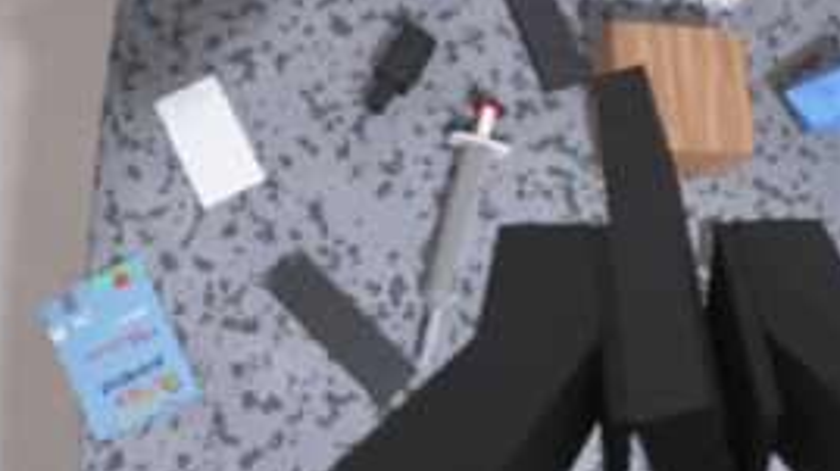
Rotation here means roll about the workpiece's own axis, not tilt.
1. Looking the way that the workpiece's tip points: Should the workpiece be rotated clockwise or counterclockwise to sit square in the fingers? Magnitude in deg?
Clockwise, 18°
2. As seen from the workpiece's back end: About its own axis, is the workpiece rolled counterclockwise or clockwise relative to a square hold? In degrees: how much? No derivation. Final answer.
Counterclockwise, 18°
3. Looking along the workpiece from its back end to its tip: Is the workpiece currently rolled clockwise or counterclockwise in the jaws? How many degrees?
Counterclockwise, 18°
